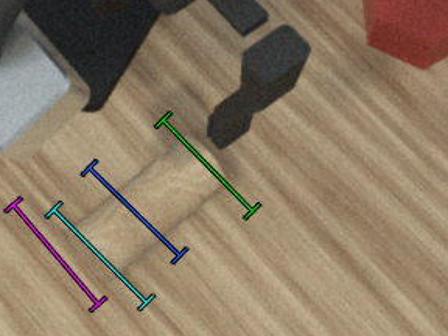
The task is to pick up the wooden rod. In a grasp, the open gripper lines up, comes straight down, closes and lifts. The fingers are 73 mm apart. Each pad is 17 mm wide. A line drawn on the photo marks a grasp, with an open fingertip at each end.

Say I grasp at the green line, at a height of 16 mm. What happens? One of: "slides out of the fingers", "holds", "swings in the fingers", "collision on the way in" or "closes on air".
holds
